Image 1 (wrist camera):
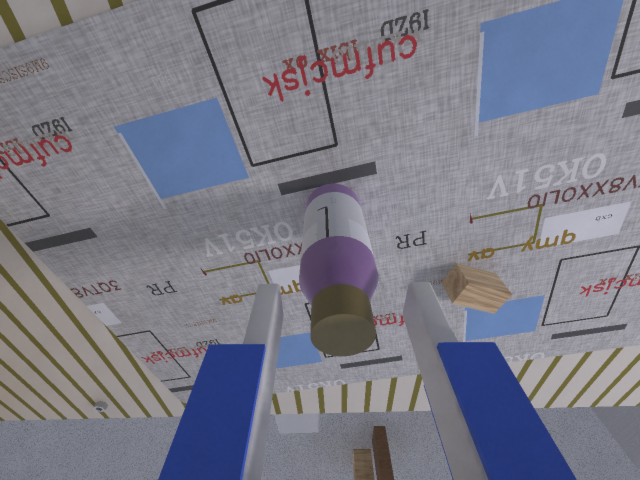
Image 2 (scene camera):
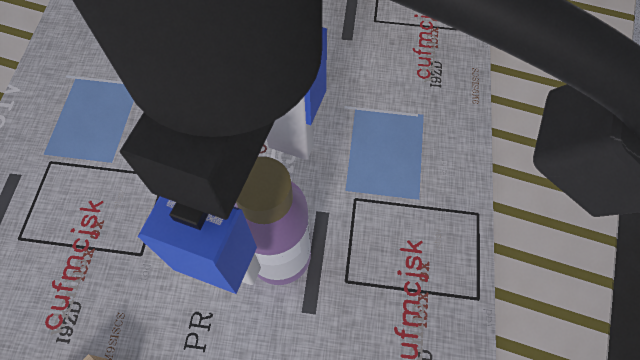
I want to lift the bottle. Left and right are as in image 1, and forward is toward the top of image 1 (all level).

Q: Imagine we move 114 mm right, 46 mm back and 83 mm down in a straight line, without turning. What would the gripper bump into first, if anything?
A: The bottle
